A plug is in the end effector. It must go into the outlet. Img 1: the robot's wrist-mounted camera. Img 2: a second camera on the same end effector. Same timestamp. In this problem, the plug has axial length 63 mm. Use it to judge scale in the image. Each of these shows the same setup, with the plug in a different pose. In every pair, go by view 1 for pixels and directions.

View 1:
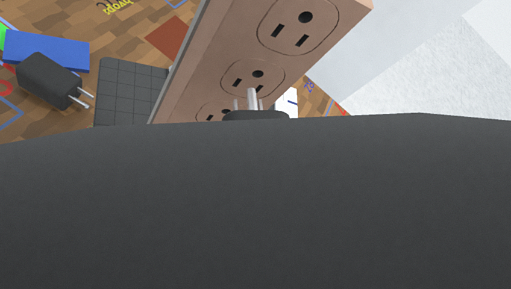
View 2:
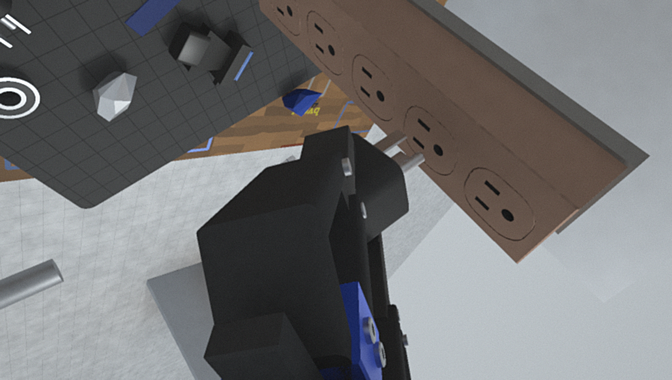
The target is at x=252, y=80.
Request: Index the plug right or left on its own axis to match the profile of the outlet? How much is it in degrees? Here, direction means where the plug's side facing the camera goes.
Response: 18° right

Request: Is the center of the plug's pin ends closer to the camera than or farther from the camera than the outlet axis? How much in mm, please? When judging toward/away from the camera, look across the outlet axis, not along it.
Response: 1.3 mm closer
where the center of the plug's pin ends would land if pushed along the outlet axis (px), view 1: x=247, y=79
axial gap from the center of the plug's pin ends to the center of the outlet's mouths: 10.6 mm

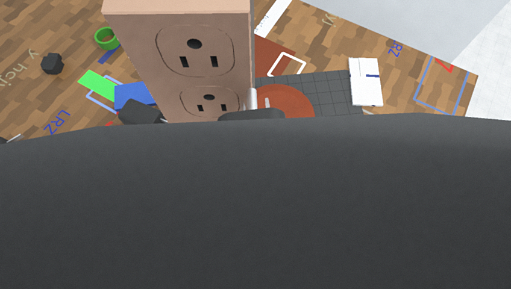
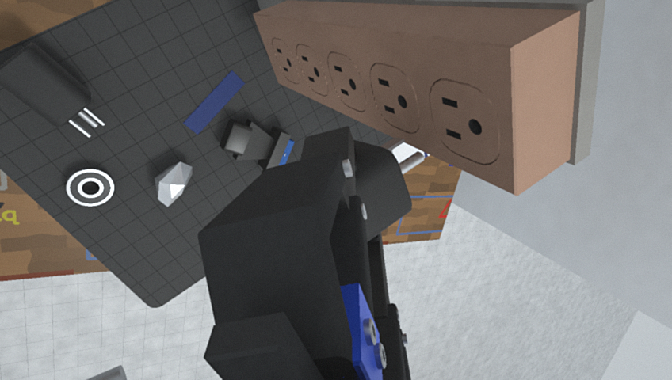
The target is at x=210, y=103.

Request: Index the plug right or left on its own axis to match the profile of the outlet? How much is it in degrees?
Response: 9° right

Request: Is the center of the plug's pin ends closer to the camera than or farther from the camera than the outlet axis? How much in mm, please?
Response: 11.3 mm closer
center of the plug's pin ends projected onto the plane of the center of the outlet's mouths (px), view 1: x=253, y=92
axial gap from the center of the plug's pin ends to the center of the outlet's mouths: 2.5 mm
